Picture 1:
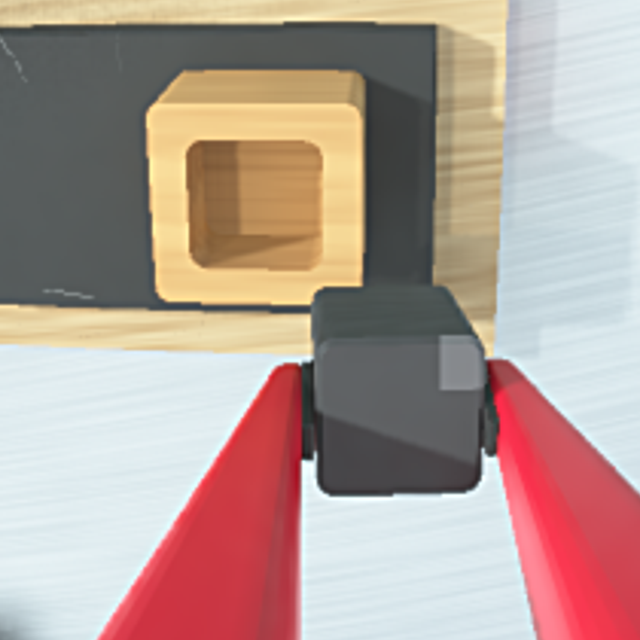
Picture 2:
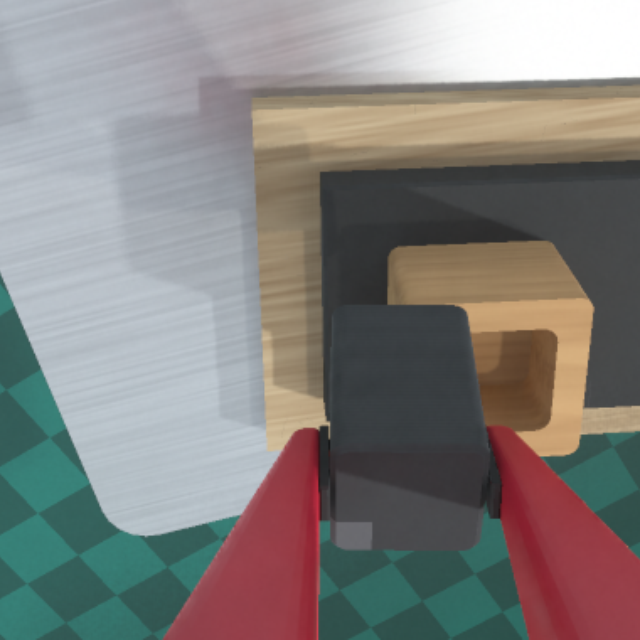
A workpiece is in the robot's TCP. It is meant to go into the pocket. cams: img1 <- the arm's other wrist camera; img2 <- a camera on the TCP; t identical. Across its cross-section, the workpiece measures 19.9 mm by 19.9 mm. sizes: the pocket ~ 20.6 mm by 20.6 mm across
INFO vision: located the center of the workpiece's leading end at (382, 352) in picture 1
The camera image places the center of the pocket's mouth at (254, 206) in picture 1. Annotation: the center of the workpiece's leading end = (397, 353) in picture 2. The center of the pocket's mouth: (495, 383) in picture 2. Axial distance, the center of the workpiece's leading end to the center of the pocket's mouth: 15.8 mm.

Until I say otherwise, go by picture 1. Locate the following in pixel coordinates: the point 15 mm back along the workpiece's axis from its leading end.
(391, 384)
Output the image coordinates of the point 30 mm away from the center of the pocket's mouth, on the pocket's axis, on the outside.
(227, 282)
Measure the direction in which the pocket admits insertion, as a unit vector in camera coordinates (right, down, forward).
[0.07, -0.28, 0.96]
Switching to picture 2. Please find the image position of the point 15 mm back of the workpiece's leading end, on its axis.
(402, 424)
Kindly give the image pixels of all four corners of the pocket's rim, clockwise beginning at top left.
(438, 334), (559, 328), (549, 430), (434, 436)
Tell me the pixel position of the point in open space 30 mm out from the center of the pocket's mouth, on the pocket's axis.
(541, 493)
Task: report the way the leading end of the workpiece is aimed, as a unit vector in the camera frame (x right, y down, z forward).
[0.01, -0.57, 0.82]
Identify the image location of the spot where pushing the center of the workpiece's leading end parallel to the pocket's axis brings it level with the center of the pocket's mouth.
(385, 304)
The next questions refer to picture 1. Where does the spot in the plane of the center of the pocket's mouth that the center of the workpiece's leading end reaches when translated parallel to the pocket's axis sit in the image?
(383, 308)
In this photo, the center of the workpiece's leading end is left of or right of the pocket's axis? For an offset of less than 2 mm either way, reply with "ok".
right
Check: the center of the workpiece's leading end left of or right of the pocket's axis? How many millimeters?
22 mm right
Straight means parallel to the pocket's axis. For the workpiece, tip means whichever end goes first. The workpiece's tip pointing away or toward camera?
away
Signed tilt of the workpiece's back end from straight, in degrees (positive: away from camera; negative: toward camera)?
-11°
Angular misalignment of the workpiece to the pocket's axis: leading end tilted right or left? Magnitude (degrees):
3° left
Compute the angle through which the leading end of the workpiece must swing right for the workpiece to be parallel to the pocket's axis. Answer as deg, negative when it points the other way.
3
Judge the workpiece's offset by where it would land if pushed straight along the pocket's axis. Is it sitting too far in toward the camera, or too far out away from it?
Too far out away from it
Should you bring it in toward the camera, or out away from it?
In toward the camera
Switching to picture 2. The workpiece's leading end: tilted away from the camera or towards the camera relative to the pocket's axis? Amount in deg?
8° towards
